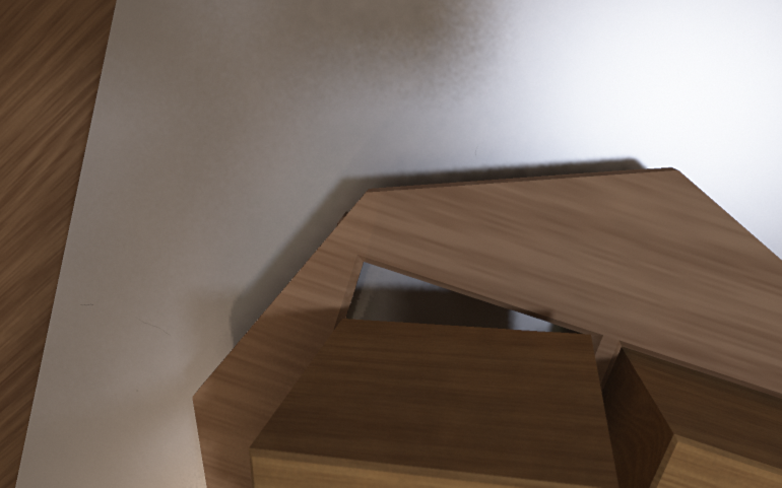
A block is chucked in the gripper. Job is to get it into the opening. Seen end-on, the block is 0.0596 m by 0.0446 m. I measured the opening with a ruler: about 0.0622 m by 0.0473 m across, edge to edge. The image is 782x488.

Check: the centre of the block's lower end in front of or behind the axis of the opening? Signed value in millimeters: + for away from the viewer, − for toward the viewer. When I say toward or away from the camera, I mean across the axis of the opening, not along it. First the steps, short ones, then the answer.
Leading end at (462, 408), opening at (448, 381)
Gap along the axis ≈ 10.4 mm
Pushed straight in, it lands at (461, 387)
Its miss has a component of 5.8 px away from the viewer
Scale that way ≈ 3.48 px/mm
Offset = 5.8 / 3.48 = 1.7 mm
Answer: 1.7

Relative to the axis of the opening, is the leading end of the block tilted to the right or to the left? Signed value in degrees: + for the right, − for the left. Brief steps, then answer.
Leading end at (462, 408)
20 mm back along its center line: (452, 457)
If it were straight, that would be at (464, 456)
The difference has a component of 12.0 px to the left
At about 4.6 px/mm, that's 12.0 / 4.6 = 2.6 mm
Its tail end leans asin(2.6 / 20) = 7° that way, so its leading end points to the right
Answer: 7

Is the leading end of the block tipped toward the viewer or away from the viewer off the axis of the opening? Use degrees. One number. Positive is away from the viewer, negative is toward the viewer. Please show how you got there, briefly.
If it were straight, the block would be seen about 30° from end-on
It's seen about 32° from end-on
Its tail end leans 32 - 30 = 2° away from the viewer, so its leading end points toward the viewer
Answer: -2

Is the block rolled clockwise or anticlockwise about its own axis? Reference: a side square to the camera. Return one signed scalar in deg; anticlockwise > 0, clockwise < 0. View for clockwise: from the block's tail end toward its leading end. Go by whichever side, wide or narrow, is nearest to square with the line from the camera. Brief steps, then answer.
Across its leading end, its midline runs from (350, 397) to (583, 419)
Square to the camera, that would run from (351, 378) to (580, 439)
So it's rolled about 11° anticlockwise
Answer: 11

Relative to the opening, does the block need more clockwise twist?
Yes.

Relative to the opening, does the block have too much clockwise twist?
No.
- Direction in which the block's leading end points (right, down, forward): [0.21, -0.22, 0.95]
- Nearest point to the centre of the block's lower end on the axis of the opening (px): (448, 401)
